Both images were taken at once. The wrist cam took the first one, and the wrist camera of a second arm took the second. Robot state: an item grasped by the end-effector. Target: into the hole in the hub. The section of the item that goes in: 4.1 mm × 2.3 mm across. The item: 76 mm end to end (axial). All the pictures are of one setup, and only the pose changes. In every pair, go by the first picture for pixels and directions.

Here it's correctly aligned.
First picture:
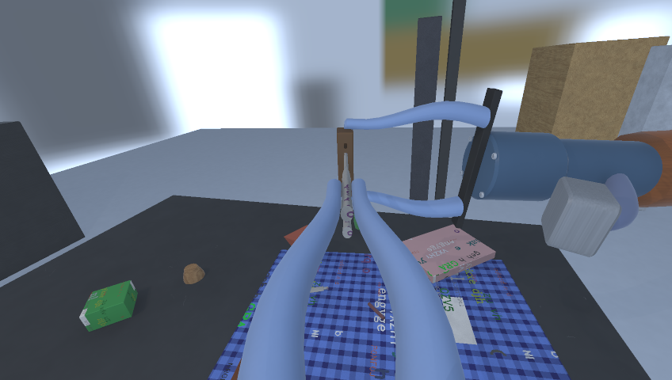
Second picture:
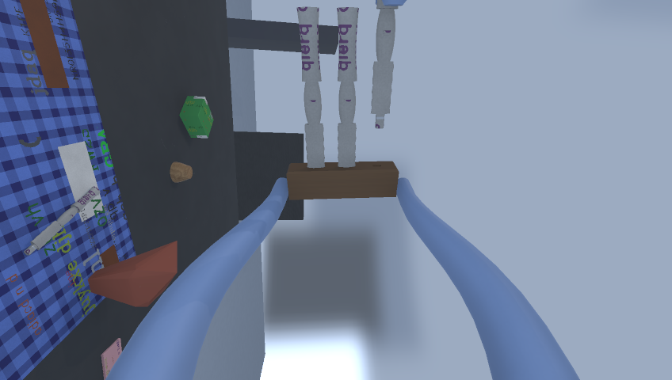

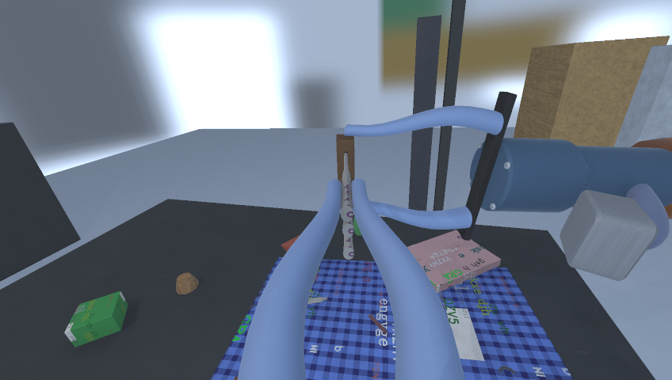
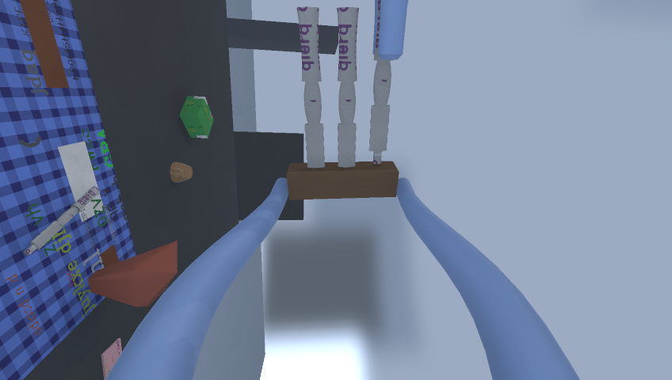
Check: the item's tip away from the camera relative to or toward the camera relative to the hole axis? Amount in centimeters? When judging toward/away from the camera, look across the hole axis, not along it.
0.00 cm

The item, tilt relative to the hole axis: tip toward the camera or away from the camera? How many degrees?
0 degrees

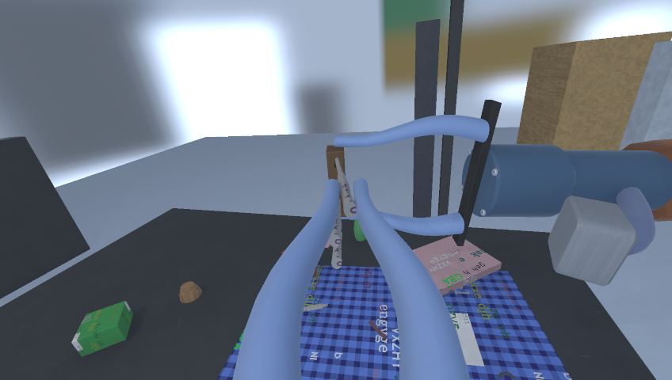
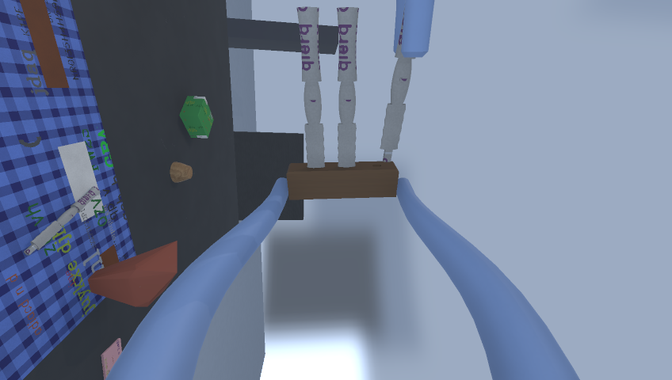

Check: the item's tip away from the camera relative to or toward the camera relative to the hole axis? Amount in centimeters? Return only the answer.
toward, 0.49 cm

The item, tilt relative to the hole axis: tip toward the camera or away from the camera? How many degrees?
away, 4 degrees

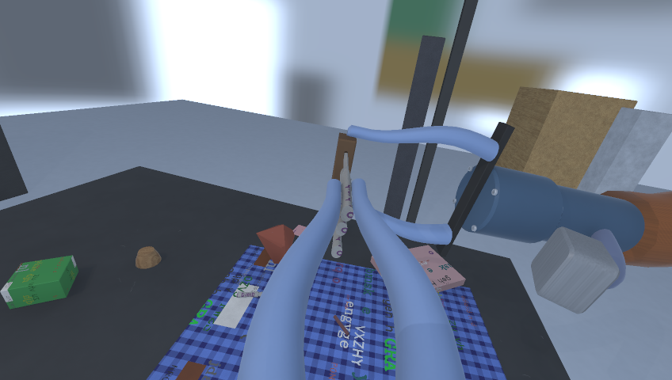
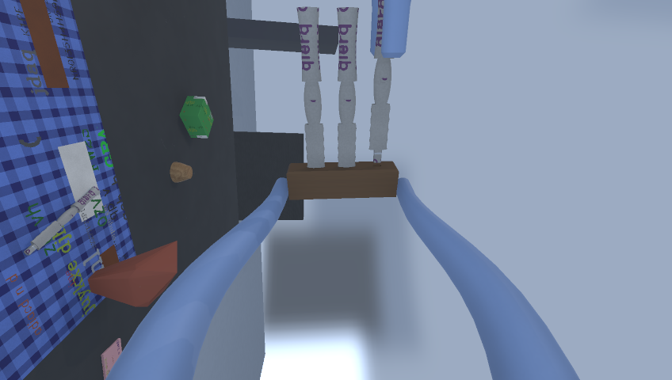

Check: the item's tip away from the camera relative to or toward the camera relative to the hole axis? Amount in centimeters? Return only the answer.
0.00 cm

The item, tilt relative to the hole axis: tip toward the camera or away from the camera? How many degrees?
0 degrees
